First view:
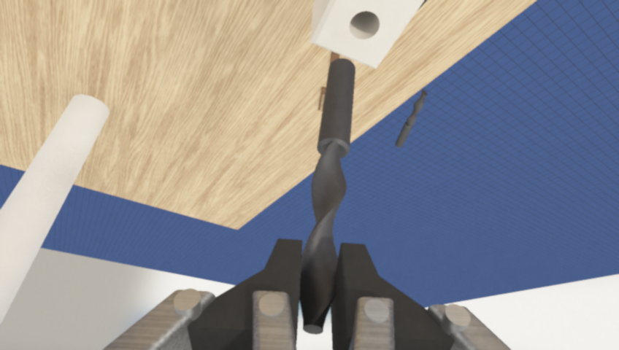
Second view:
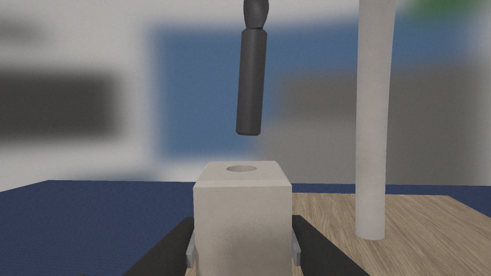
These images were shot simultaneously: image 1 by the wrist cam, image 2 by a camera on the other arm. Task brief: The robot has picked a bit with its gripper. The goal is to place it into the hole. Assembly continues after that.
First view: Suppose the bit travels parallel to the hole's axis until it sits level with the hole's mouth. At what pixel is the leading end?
[342, 50]

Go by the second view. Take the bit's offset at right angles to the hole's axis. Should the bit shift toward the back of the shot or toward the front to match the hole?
Toward the front

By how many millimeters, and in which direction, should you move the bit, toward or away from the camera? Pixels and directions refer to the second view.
13.8 mm toward the camera

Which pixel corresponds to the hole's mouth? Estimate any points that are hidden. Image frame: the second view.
[241, 168]

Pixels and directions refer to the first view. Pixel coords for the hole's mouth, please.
[364, 25]

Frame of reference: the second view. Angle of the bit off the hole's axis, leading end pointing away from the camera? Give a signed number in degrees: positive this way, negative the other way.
-1

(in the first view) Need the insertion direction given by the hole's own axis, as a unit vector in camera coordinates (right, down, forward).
[0.04, -0.81, 0.58]

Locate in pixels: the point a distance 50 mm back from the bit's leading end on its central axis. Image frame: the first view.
[331, 165]

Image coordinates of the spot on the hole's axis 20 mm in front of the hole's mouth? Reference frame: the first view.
[367, 56]

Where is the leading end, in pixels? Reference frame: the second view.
[247, 134]

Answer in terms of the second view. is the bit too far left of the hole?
no

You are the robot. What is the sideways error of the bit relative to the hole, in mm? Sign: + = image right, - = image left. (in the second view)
+2.8 mm

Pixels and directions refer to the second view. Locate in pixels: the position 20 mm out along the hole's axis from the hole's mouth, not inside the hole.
[240, 117]

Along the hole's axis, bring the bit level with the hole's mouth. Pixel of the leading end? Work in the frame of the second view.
[248, 161]

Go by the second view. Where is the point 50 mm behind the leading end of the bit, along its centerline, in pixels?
[255, 16]

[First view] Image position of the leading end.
[342, 68]

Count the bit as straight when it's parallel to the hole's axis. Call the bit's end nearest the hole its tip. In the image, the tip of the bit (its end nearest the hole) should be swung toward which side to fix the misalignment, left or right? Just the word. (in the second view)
right

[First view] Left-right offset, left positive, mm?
9.7 mm

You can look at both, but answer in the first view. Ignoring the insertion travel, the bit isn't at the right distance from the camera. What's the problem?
It's too far from the camera.
